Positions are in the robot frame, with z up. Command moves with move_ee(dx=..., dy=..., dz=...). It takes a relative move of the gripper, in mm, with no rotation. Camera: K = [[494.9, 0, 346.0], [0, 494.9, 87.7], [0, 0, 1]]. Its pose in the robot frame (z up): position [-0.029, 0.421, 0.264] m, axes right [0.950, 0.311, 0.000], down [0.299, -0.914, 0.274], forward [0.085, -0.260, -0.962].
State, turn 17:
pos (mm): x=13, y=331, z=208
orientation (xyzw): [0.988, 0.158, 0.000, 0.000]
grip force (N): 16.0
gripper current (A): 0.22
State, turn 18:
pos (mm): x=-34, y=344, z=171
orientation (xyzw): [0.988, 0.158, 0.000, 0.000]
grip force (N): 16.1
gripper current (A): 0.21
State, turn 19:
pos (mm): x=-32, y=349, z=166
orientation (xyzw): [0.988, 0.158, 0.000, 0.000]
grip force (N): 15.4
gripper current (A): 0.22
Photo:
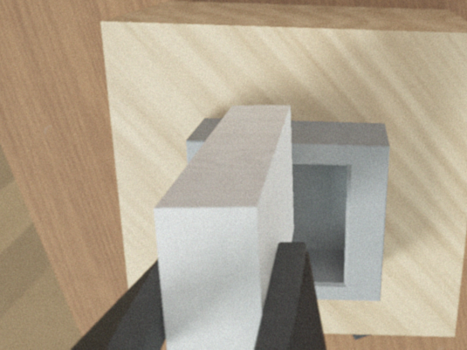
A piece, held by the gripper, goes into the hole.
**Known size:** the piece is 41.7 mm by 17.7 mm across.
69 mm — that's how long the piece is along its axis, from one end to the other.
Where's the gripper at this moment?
x=-32, y=349, z=166
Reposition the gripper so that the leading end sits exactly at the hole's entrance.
move_ee(dx=22, dy=-16, dz=-3)
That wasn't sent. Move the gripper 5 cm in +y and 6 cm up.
move_ee(dx=0, dy=50, dz=60)
